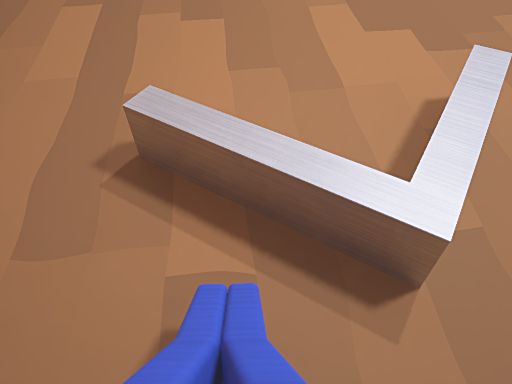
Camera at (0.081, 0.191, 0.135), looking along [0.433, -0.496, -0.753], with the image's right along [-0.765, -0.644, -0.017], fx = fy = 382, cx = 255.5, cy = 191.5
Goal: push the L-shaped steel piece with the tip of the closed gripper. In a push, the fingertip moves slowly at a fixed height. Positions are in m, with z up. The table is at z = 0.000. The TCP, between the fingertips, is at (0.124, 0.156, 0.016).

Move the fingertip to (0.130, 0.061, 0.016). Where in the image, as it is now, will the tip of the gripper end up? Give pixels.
(360, 147)

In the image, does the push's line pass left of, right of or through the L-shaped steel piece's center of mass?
Through it

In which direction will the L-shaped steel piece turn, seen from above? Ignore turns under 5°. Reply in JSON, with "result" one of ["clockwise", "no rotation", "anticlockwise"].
{"result": "no rotation"}

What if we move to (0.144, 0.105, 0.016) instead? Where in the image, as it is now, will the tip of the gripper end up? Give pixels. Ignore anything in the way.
(277, 189)

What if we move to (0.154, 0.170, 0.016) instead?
(138, 284)
